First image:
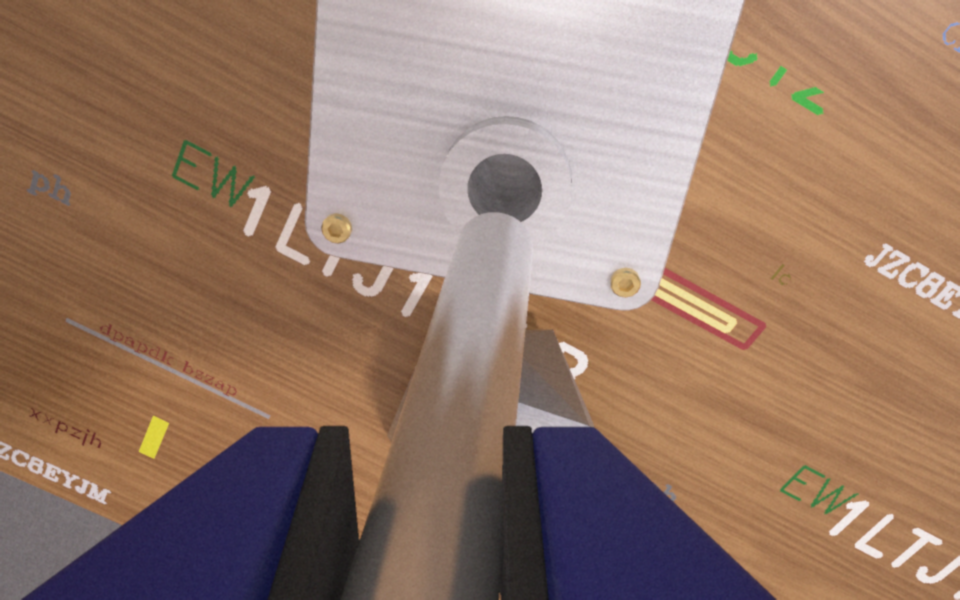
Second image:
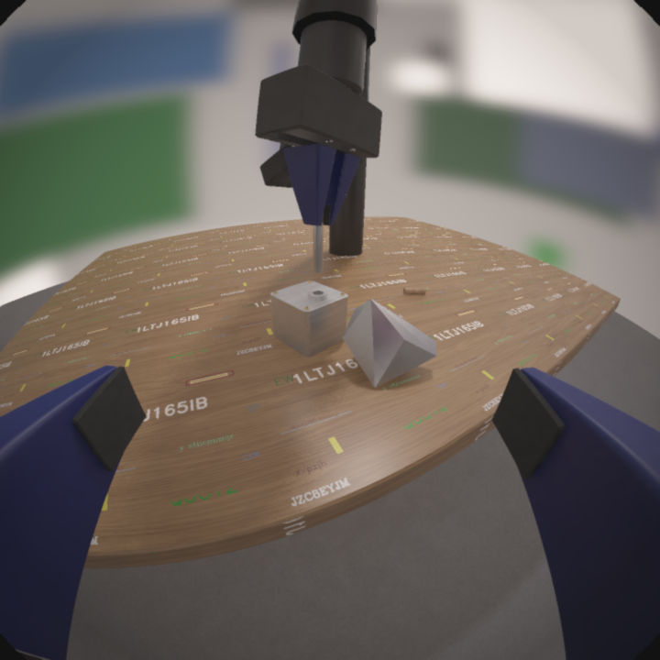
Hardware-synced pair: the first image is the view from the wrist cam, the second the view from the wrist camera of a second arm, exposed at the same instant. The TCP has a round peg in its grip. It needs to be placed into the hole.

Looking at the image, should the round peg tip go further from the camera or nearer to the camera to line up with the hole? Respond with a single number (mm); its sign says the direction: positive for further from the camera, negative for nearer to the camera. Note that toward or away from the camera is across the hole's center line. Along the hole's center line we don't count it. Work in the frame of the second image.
-0.5
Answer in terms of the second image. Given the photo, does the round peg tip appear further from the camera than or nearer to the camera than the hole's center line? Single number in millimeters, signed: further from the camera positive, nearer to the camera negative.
0.5
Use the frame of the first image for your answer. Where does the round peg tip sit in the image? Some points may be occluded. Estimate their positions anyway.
(494, 248)
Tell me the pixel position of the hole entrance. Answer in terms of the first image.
(504, 190)
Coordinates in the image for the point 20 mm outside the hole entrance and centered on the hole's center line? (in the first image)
(492, 244)
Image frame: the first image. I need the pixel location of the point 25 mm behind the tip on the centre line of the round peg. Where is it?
(472, 355)
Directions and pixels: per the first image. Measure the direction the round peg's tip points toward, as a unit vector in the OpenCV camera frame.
[0.10, -0.46, 0.88]
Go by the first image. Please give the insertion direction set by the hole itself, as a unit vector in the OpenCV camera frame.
[0.10, -0.46, 0.88]
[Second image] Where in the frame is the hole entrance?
(318, 292)
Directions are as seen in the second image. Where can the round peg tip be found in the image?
(318, 271)
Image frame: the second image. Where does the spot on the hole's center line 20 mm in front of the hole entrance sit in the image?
(318, 273)
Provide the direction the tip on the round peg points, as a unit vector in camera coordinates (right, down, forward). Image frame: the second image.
[-0.01, 0.87, 0.50]
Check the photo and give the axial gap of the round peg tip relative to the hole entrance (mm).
22.0
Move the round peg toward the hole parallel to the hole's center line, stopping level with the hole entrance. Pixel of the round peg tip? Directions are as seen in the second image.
(318, 292)
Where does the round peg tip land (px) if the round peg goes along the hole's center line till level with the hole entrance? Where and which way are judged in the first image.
(507, 188)
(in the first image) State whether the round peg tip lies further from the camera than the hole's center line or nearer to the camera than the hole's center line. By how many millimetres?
0.4 mm nearer
